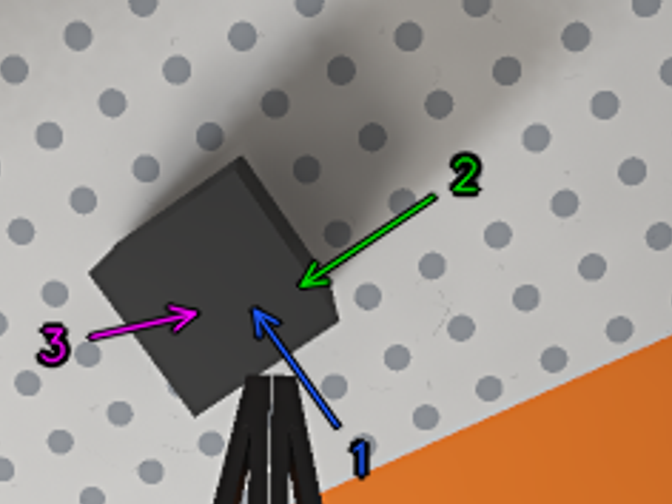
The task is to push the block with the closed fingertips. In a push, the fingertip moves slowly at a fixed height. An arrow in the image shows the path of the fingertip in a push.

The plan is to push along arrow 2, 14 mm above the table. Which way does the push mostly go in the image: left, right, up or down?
left

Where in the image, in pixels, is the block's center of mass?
(219, 277)

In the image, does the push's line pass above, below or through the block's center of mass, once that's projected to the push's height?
Below it

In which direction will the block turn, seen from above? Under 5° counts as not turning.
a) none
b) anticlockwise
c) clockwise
c
